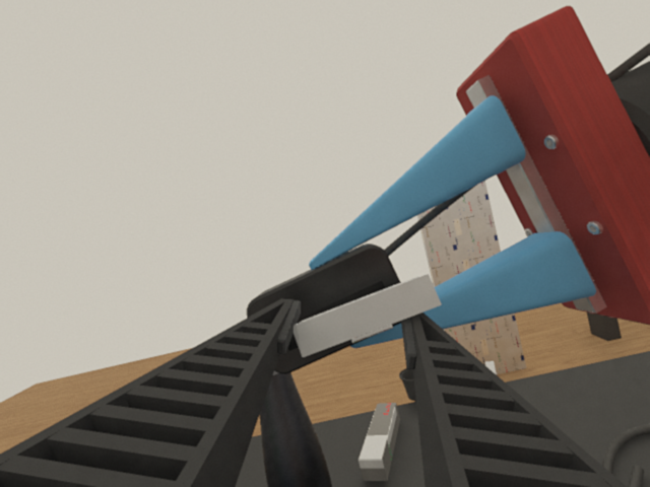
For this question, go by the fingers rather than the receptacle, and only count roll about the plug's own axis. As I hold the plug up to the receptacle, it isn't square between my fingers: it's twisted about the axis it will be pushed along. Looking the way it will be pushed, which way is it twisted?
Counterclockwise

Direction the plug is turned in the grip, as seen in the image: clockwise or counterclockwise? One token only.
counterclockwise

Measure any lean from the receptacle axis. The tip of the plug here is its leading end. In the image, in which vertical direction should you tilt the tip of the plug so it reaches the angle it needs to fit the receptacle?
Up

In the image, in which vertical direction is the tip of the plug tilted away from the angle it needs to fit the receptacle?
Down

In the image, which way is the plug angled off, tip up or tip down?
Tip down

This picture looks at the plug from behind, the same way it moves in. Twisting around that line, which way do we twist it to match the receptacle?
Counterclockwise.

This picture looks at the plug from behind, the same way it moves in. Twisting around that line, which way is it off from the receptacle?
Clockwise.

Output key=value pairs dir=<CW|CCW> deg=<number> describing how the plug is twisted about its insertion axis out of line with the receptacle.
dir=CW deg=4

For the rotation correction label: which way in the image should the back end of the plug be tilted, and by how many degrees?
Right, 3°

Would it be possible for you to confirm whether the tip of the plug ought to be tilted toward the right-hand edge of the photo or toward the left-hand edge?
It ought to be tilted toward the left-hand edge.

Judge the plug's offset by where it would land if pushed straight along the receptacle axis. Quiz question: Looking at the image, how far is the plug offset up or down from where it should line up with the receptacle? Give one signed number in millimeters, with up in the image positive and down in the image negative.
+4.1 mm

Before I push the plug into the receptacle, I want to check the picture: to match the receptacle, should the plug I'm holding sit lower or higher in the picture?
lower

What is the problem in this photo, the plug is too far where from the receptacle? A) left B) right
B

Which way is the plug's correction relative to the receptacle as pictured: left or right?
Left
